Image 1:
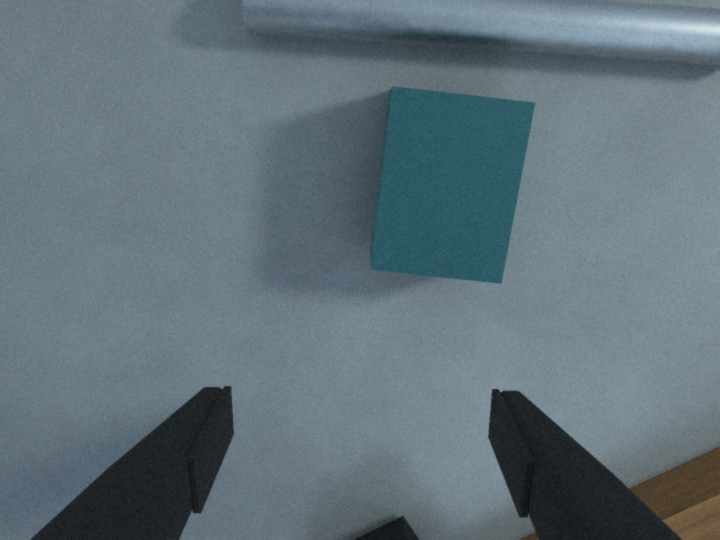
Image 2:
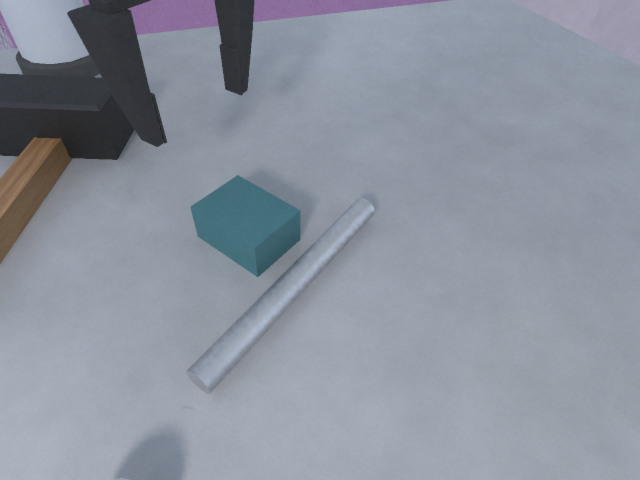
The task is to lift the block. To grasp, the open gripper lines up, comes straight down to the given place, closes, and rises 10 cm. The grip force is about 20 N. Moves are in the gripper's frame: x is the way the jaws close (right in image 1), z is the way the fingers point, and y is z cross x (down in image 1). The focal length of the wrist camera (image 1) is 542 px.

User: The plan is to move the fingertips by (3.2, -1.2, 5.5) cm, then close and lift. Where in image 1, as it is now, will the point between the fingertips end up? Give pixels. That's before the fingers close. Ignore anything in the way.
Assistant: (445, 310)

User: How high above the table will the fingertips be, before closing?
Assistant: 1.3 cm

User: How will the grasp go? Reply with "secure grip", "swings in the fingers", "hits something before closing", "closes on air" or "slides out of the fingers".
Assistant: closes on air

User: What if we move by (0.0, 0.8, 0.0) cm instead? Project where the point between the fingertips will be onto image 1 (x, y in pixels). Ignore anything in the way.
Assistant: (360, 434)

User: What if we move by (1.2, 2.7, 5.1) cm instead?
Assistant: (390, 405)

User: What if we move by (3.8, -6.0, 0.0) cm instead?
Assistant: (508, 209)

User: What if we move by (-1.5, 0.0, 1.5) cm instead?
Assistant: (315, 386)
